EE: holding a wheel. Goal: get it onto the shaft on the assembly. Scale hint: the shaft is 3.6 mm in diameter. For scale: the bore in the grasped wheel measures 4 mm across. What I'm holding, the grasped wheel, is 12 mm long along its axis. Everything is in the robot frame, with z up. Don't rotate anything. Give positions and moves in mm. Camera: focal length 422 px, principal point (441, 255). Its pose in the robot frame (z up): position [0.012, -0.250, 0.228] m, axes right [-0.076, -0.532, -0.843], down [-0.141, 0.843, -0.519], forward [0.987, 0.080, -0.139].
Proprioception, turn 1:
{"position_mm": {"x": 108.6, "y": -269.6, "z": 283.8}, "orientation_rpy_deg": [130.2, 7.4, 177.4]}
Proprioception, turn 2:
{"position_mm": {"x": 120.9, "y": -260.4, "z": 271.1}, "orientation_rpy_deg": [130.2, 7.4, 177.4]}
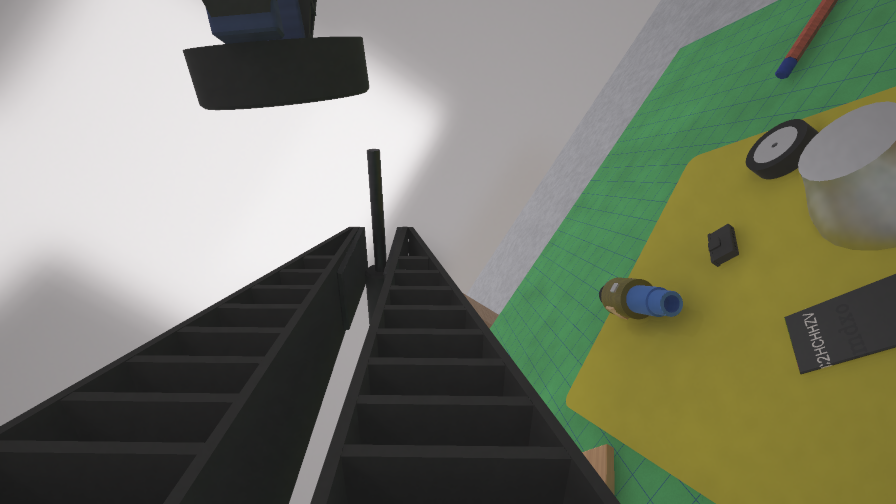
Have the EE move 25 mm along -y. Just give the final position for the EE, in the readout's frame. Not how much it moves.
{"x": 120.9, "y": -285.4, "z": 271.1}

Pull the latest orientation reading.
[130.2, 7.4, 177.4]
